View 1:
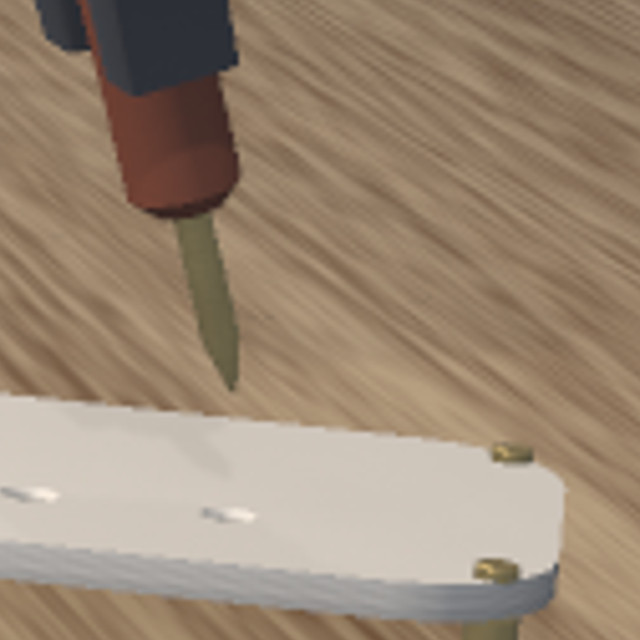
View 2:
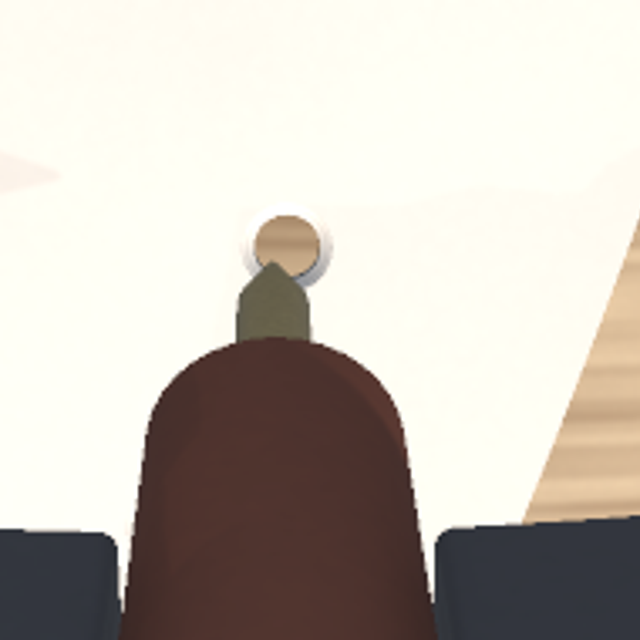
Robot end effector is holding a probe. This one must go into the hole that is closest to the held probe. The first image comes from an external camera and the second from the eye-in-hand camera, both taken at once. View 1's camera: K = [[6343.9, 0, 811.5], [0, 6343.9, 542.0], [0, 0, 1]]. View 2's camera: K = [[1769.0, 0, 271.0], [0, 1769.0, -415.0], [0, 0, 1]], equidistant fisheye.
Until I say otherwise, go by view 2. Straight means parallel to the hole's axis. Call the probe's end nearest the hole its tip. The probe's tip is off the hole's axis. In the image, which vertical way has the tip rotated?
Up
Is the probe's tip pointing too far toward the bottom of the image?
No
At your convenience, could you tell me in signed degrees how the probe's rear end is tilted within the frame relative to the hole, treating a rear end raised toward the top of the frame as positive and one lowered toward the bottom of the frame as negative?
-19°
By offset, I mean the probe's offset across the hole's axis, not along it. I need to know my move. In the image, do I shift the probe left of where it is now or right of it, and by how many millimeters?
Right of it, 0.7 mm
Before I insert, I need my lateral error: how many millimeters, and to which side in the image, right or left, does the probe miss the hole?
0.7 mm, left
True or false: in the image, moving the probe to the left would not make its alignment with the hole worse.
False
